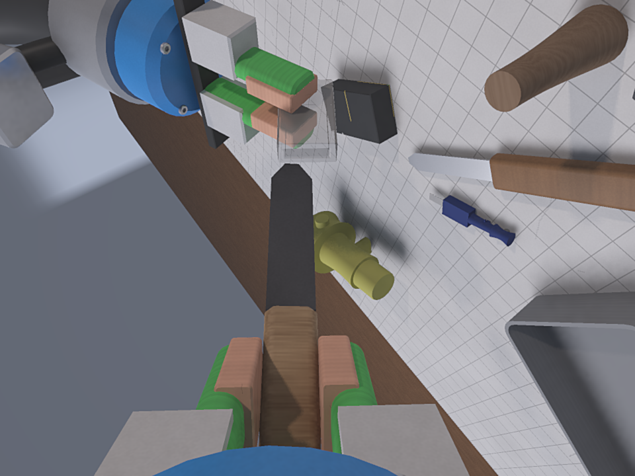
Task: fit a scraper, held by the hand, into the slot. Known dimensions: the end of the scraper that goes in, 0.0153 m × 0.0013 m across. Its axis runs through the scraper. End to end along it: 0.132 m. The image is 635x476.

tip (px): (291, 164)
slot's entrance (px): (307, 153)
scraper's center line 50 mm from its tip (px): (291, 276)
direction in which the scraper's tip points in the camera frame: [-0.03, -0.81, 0.58]
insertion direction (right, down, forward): [-0.03, -0.81, 0.58]
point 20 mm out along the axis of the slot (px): (308, 189)
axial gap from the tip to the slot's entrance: 15 mm
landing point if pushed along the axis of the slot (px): (292, 138)
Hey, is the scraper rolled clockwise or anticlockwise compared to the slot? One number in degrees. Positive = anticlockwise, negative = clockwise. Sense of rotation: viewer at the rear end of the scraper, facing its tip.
-4.5
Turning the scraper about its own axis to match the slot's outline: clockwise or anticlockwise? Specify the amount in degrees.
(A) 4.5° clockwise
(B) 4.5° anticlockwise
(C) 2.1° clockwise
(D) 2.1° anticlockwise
B
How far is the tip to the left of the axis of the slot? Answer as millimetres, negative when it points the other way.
6
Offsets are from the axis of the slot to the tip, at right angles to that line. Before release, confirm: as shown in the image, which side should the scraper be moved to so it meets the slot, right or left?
Right
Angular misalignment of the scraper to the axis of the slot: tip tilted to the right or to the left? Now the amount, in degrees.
0.0°
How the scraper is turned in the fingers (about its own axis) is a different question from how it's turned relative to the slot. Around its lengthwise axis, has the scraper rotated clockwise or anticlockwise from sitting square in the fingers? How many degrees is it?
clockwise, 4.5°
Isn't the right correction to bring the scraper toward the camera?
No
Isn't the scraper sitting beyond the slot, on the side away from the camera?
No
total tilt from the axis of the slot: 0.0°
